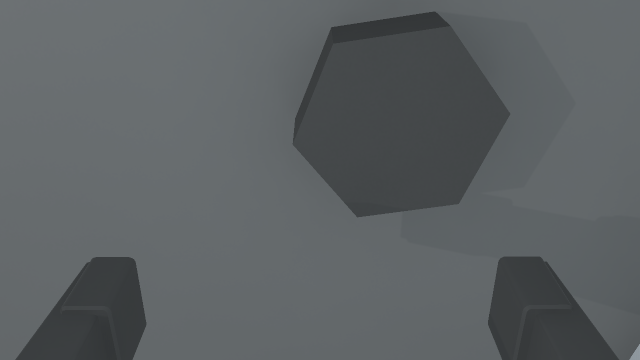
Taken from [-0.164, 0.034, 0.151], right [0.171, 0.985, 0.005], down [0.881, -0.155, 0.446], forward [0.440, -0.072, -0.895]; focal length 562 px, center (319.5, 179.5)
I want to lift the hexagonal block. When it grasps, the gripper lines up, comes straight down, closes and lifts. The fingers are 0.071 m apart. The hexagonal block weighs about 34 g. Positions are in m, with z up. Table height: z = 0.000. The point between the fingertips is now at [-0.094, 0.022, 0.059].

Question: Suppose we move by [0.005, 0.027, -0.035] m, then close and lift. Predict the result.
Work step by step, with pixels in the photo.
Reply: Open fingertips: [287, 209] and [562, 209]
Their height above the table: 0.025 m
Way in: clear.
Between the pads: nothing. They close 0.006 m short of it.
Answer: The fingers miss it, and close on air.

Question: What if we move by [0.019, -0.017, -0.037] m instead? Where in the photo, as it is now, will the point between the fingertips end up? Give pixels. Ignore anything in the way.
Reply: [268, 273]

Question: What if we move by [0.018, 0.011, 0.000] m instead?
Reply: [384, 349]

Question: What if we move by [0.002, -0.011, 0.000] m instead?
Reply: [266, 306]

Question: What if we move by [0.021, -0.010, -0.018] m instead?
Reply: [291, 320]

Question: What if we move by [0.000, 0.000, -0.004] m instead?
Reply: [317, 280]
